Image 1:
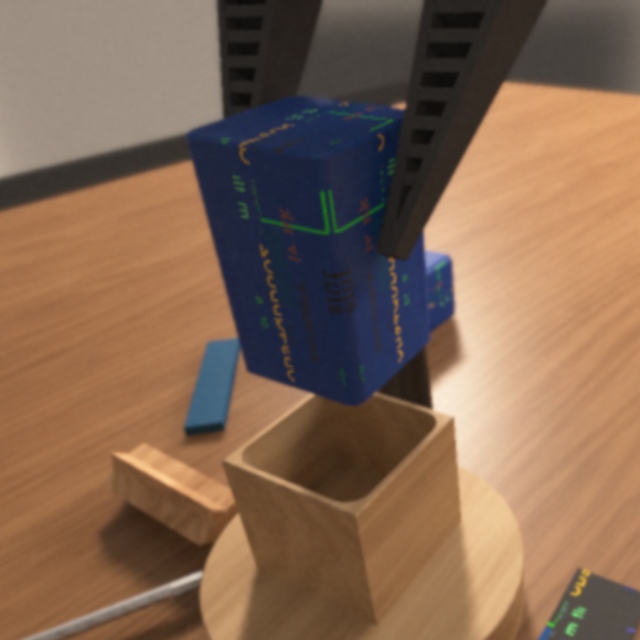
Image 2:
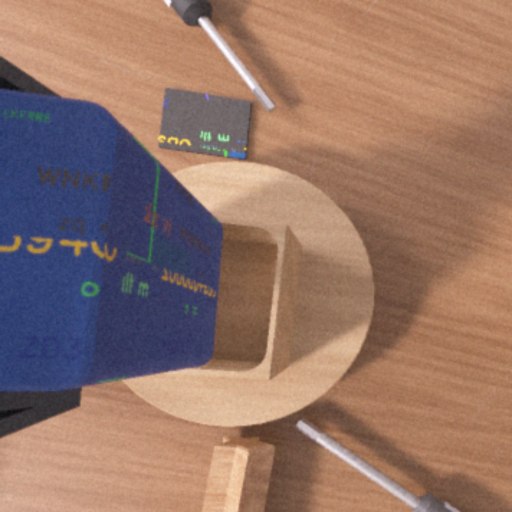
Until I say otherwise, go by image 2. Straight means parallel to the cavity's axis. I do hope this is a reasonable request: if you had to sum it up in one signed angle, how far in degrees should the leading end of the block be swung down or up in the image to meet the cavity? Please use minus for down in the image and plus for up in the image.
+3°
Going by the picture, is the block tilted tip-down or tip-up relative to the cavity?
tip-down
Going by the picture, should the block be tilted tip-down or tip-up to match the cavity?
tip-up
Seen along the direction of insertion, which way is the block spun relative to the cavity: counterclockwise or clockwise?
It's spun counterclockwise.
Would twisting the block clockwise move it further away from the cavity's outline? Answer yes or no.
No
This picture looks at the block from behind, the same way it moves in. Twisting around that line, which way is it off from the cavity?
Counterclockwise.
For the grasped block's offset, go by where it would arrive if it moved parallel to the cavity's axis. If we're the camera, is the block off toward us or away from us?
away from us
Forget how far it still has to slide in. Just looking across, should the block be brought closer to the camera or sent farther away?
closer
